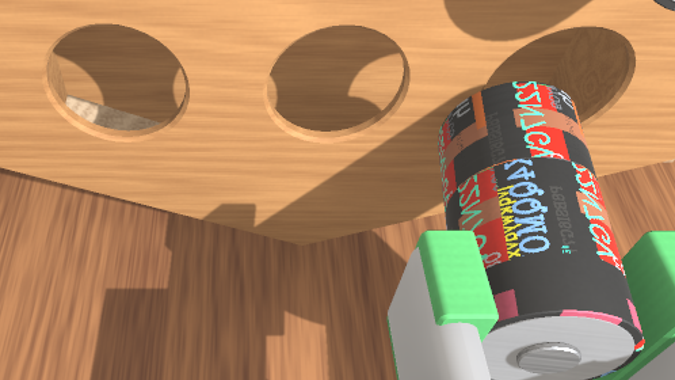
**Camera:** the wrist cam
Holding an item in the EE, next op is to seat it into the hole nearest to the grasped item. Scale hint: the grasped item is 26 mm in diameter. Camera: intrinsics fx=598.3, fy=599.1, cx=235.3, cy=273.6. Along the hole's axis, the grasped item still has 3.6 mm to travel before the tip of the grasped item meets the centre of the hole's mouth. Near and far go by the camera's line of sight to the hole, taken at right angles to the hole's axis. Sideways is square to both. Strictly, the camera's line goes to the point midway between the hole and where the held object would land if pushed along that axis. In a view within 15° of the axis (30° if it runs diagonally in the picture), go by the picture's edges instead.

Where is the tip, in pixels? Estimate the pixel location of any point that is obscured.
[505, 132]
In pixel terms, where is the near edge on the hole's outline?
[536, 42]
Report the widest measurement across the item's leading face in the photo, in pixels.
143
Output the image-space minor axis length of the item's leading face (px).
91
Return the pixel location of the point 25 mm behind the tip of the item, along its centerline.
[523, 229]
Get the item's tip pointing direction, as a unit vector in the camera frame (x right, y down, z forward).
[0.11, -0.83, 0.55]
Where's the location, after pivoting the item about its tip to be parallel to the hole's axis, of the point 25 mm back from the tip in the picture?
[539, 230]
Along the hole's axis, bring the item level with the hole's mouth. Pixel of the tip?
[500, 120]
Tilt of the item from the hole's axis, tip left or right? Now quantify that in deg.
5° right
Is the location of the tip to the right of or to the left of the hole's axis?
left
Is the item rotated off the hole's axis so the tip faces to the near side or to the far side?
far side
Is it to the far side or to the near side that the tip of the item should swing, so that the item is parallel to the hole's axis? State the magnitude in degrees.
4° to the near side
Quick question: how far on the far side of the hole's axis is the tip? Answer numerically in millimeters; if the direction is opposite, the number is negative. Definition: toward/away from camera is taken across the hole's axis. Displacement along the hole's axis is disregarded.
1.8
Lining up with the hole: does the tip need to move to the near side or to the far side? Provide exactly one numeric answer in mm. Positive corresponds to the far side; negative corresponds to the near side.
-1.8
